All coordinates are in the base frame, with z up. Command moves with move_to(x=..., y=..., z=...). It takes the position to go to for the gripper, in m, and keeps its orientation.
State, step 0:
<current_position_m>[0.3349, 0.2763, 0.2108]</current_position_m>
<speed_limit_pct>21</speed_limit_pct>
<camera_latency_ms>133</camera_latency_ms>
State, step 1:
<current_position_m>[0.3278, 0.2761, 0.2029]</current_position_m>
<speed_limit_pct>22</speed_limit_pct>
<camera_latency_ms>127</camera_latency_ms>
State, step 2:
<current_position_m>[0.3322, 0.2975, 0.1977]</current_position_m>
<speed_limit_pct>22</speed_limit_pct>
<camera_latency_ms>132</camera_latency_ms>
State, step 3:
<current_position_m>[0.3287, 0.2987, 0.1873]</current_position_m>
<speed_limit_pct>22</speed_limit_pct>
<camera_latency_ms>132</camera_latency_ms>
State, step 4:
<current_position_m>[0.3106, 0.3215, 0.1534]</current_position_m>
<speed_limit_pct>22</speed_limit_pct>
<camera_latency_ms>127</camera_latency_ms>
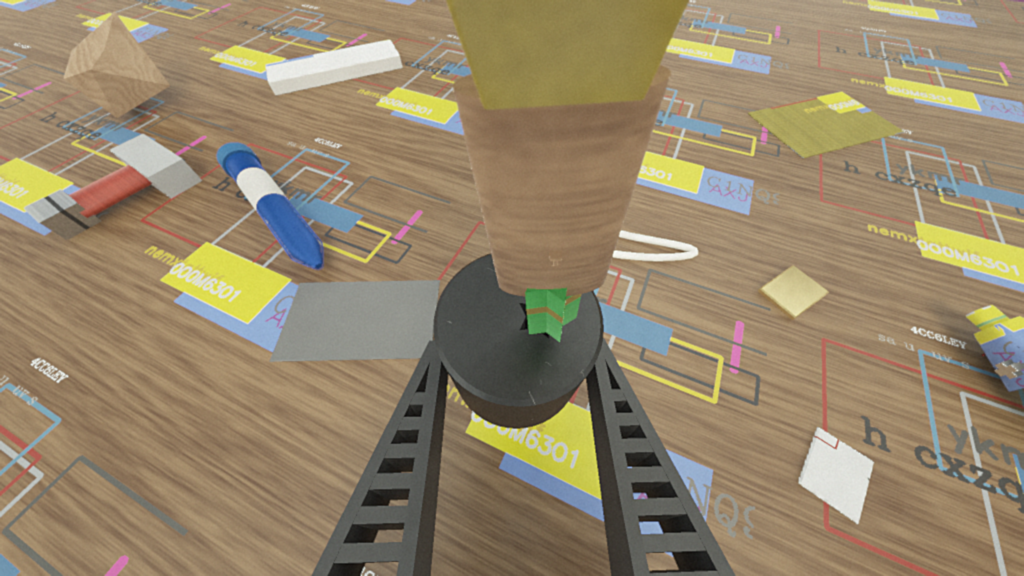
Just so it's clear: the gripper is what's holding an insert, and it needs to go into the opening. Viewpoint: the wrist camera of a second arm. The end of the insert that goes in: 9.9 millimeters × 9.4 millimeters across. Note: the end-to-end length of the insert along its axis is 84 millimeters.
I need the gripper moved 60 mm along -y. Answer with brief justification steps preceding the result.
Now at [0.3106, 0.3215, 0.1534]
Move by [0.0000, -0.0600, 0.0000]
x: 0.3106 + 0.0000 = 0.3106
y: 0.3215 - 0.0600 = 0.2615
z: 0.1534 + 0.0000 = 0.1534
Answer: move_to(x=0.3106, y=0.2615, z=0.1534)
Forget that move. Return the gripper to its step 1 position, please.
move_to(x=0.3278, y=0.2761, z=0.2029)
